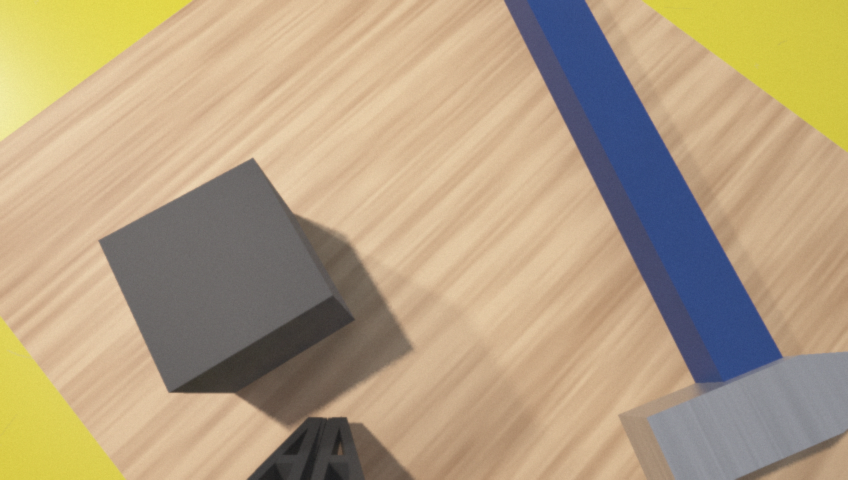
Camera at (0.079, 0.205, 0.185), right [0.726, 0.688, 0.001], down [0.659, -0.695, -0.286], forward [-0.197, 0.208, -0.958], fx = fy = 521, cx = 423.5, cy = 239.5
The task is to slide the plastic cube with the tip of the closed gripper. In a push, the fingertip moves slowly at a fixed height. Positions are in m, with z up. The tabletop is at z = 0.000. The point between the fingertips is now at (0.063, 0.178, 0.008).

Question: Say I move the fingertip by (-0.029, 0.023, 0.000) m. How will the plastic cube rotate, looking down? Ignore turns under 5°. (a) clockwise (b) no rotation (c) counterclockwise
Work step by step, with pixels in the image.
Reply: The push goes from (327, 422) to (317, 309).
In the image, it goes mostly up.
The center of mass is at (242, 285). Projected to the push's height, it's at (258, 294).
The push's line passes right of the center of mass.
Pushing up, right of the center of mass, turns it counterclockwise.
Answer: c
